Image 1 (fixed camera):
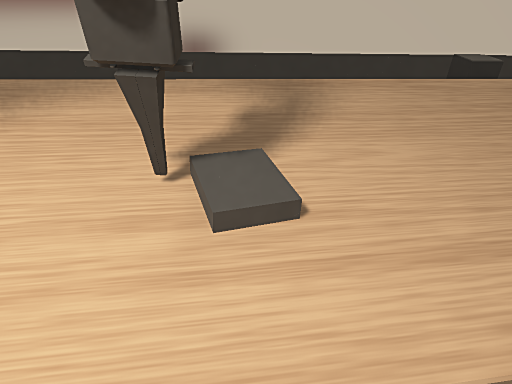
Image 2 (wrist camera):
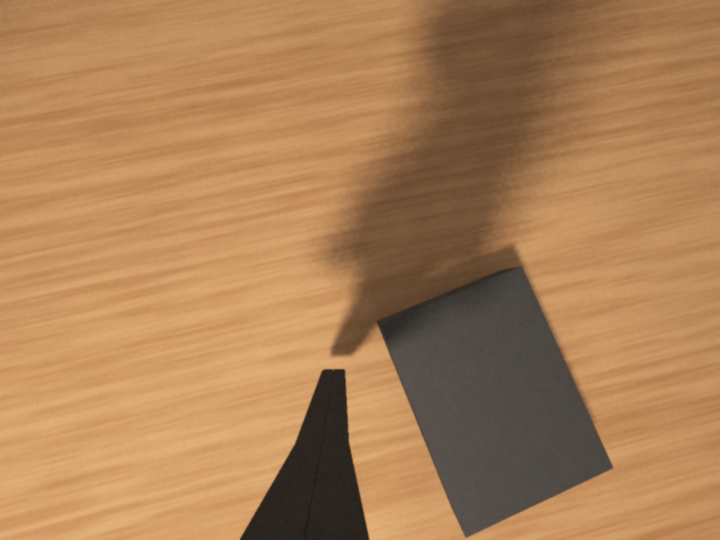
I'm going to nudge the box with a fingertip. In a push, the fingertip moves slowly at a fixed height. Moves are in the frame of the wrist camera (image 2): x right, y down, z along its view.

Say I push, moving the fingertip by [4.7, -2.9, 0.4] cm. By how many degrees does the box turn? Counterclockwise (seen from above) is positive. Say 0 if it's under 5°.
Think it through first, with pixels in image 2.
The push goes from [333, 372] to [420, 316].
In image 2, it goes mostly right.
The center of mass is at [485, 388].
The push's line passes above the center of mass.
Pushing right, above the center of mass, turns it clockwise.
Answer: -19

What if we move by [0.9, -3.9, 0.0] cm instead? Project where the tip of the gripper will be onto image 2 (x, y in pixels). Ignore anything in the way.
[350, 297]

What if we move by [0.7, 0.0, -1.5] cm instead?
[346, 383]

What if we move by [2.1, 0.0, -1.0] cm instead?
[373, 379]

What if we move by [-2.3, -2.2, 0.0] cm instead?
[289, 330]

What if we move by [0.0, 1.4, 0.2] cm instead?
[334, 396]

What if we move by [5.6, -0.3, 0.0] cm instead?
[438, 366]
